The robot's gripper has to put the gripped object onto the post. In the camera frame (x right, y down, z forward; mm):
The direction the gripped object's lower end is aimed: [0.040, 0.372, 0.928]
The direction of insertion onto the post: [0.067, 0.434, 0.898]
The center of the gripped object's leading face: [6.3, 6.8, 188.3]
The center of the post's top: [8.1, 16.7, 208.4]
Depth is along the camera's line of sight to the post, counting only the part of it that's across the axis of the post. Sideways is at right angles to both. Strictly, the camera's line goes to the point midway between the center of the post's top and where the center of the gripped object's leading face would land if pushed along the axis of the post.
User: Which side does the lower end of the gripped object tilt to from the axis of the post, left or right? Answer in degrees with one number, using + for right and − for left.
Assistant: -1
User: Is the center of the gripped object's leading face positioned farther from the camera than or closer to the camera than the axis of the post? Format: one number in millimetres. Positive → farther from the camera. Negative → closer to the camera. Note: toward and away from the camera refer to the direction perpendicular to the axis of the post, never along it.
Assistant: 0.2
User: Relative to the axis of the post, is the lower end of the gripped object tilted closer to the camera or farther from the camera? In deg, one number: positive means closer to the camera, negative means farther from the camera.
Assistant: -4
